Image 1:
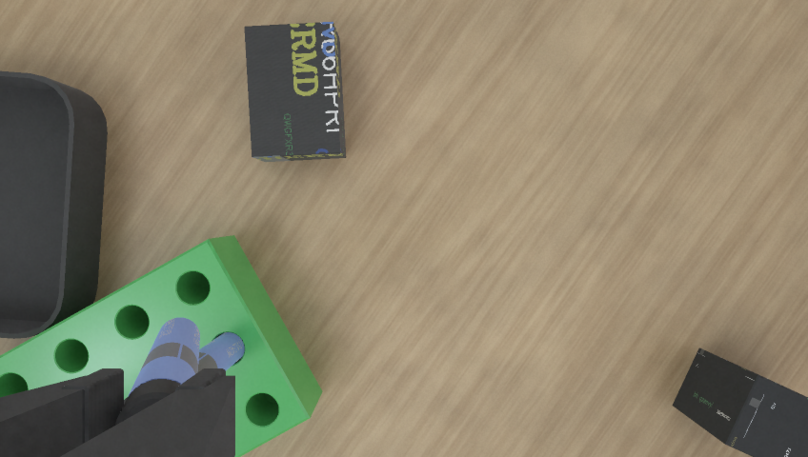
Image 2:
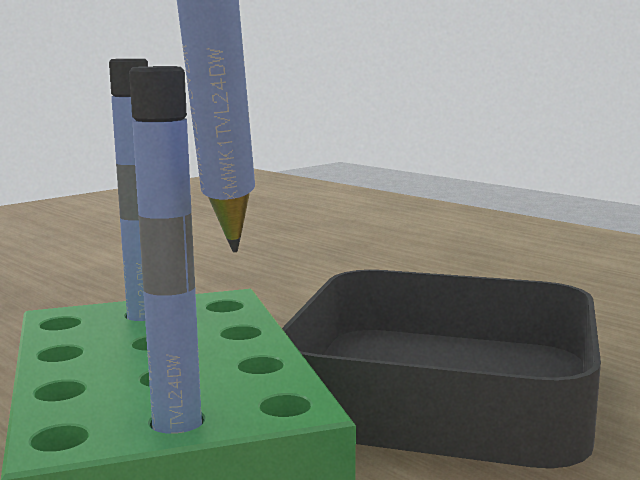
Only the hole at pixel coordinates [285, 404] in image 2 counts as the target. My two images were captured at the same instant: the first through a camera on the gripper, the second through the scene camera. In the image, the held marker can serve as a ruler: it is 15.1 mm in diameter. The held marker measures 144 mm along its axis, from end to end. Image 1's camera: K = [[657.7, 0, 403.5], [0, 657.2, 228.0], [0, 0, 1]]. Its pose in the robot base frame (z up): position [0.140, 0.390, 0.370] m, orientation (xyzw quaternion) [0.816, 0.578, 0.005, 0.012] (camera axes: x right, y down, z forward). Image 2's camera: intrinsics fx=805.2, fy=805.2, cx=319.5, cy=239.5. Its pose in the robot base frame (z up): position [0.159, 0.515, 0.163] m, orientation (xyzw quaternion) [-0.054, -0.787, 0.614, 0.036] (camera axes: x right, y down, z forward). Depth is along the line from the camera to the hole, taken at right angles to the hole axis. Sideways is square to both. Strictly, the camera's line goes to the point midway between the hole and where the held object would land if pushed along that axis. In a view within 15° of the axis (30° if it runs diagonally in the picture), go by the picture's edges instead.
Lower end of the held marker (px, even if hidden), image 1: (181, 329)
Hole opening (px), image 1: (192, 288)
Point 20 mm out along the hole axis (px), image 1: (178, 293)
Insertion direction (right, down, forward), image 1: [0.01, -0.03, 1.00]
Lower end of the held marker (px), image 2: (235, 251)
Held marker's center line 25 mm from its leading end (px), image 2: (226, 174)
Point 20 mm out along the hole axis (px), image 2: (283, 345)
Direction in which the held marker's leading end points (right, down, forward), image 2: [0.04, 0.86, 0.52]
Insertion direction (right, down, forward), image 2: [0.01, 0.97, 0.24]
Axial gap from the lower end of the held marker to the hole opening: 53 mm
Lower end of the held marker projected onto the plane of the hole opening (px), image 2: (241, 419)
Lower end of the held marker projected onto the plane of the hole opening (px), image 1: (218, 309)

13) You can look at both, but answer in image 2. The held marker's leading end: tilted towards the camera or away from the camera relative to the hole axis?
Away

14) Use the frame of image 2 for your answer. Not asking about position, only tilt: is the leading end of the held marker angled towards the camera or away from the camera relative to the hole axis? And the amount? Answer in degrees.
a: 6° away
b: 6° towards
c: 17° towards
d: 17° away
d

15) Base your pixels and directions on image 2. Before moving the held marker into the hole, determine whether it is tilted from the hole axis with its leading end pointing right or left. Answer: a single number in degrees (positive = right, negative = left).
3

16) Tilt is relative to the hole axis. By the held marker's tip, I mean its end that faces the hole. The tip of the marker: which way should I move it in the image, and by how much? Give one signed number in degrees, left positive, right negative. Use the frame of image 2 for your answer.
3°

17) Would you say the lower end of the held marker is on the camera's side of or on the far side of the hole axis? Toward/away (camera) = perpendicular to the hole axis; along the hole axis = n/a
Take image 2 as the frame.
Camera's side
